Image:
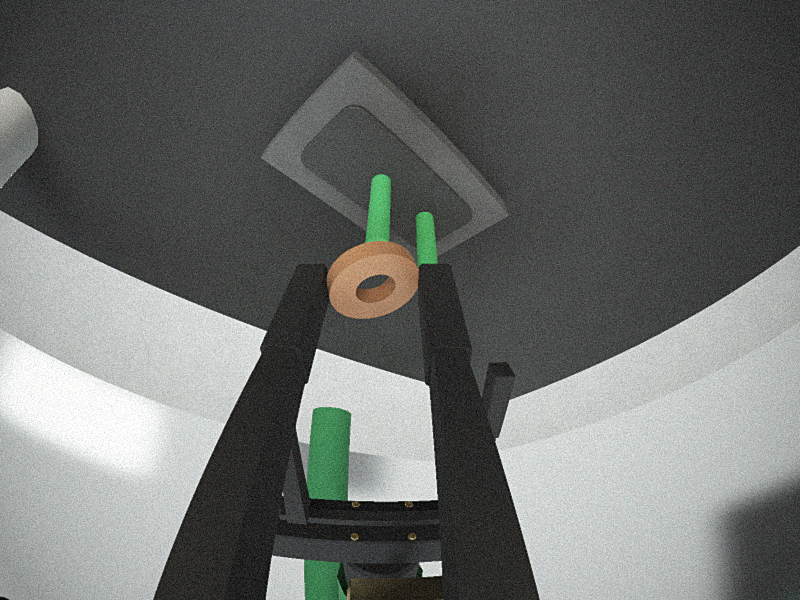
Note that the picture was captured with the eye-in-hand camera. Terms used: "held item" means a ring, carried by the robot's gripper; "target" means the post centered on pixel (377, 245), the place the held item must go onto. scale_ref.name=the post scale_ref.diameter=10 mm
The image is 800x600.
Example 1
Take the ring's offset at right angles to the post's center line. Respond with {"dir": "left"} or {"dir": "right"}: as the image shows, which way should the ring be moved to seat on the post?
{"dir": "right"}
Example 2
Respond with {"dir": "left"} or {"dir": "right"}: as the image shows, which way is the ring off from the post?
{"dir": "left"}
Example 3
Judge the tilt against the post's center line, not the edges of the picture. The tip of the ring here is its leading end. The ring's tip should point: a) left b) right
b
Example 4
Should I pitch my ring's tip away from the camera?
No.
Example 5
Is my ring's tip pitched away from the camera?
Yes.
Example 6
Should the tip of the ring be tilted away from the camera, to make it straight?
No
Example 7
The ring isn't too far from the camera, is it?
No, it isn't.
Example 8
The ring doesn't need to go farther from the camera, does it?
Yes, it does.
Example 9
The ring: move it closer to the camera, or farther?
Farther
